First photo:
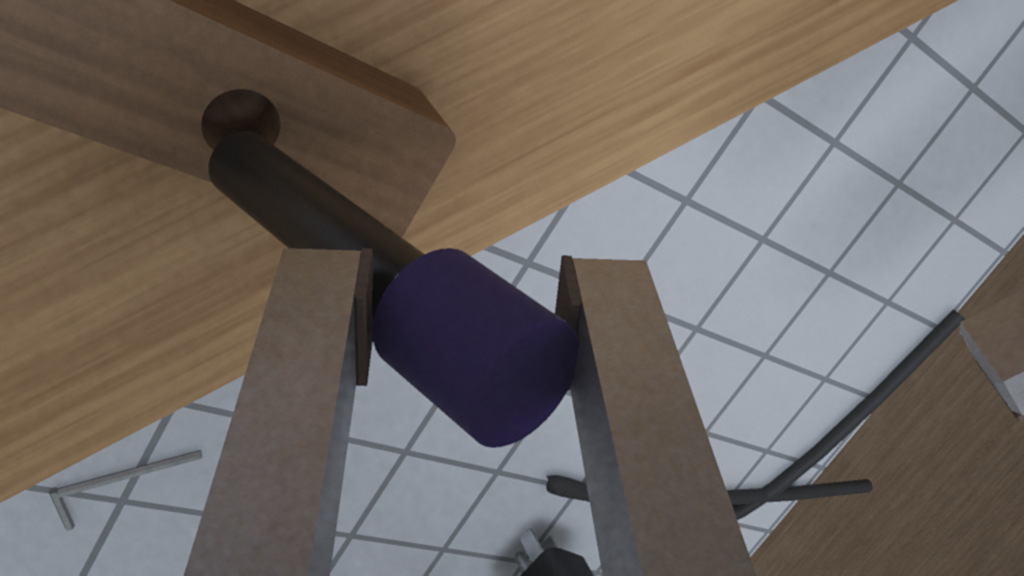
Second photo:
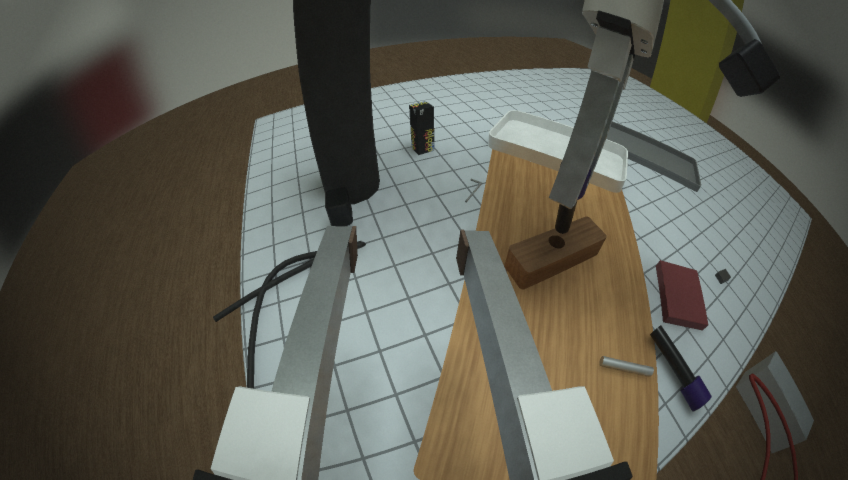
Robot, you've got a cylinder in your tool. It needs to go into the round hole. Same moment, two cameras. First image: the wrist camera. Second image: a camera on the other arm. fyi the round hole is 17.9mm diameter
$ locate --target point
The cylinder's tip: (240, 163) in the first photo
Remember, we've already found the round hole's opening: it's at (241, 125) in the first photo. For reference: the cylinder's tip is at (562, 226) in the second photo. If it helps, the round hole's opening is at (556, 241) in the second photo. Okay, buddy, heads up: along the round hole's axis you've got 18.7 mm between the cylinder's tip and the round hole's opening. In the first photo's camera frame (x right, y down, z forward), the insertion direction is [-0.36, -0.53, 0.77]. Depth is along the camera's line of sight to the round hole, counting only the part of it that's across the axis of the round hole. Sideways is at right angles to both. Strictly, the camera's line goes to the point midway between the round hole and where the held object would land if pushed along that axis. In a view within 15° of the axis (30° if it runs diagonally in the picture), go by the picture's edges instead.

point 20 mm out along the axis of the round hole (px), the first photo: (254, 162)
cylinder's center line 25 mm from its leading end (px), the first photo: (301, 211)
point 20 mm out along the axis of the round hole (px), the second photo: (562, 227)
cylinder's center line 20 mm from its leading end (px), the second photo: (564, 216)
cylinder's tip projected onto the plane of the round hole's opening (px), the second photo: (557, 239)
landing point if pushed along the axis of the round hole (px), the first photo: (229, 128)
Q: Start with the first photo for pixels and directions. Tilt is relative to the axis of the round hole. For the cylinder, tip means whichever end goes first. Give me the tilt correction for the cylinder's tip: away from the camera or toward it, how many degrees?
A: Away from the camera, 5°
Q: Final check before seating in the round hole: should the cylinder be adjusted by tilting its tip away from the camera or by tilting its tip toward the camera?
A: It should be adjusted by tilting its tip 5° away from the camera.
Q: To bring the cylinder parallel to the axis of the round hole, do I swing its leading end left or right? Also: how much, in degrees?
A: 20 deg right
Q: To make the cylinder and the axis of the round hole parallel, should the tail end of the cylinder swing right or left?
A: left
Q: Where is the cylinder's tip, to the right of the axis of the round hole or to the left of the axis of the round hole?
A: left
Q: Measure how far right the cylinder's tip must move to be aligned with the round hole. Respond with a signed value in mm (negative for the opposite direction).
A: 3
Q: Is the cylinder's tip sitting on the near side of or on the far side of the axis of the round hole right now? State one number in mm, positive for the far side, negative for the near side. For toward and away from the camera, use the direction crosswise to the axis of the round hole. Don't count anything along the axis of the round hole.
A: 0
